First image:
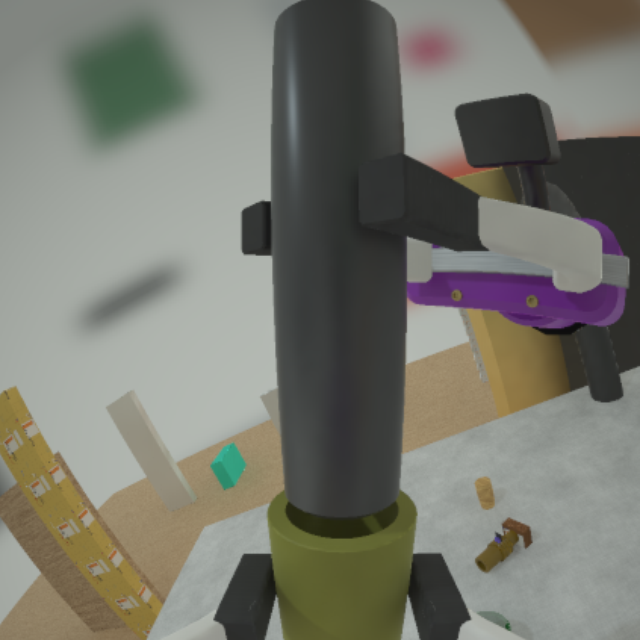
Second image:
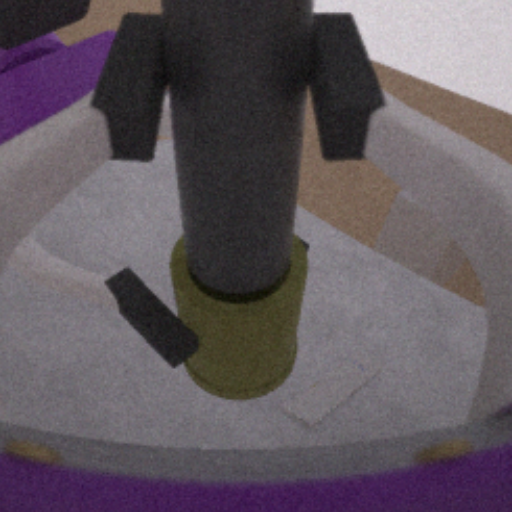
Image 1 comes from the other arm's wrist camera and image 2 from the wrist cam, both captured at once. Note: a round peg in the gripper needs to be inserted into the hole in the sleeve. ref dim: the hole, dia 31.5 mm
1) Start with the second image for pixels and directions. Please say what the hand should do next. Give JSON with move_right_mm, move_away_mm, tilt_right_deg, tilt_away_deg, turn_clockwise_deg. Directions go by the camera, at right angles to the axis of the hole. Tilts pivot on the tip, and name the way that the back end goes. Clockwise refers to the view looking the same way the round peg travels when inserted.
{"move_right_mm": 0.1, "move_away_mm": -0.1, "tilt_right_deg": 0, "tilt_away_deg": 0, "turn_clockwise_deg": 0}
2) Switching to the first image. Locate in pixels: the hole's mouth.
(342, 506)
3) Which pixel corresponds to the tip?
(342, 494)
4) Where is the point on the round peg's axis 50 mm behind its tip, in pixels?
(340, 302)
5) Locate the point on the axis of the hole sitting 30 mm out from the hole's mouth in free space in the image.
(341, 400)
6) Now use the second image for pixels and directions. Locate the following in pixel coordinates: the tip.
(238, 254)
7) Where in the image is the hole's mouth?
(238, 261)
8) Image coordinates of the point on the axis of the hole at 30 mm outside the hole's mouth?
(238, 200)
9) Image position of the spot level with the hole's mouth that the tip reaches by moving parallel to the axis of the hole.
(238, 261)
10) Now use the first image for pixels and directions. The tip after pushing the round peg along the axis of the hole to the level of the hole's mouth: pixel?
(342, 507)
